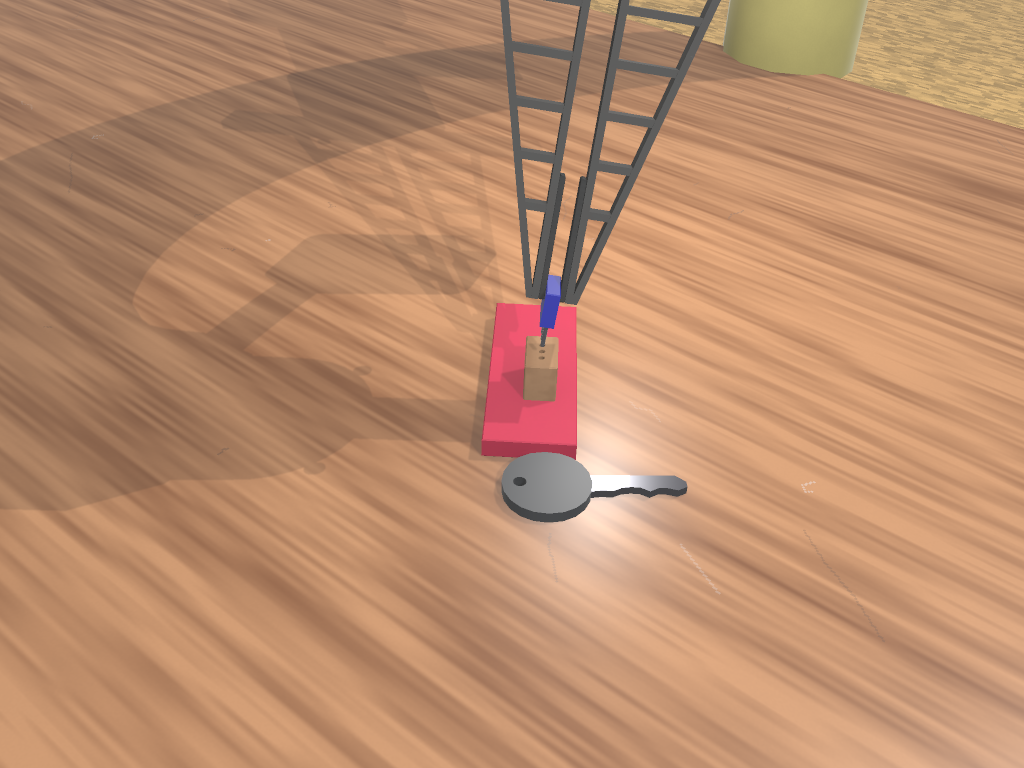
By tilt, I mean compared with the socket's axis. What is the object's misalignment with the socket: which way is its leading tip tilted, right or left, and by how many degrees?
Left, 7 degrees
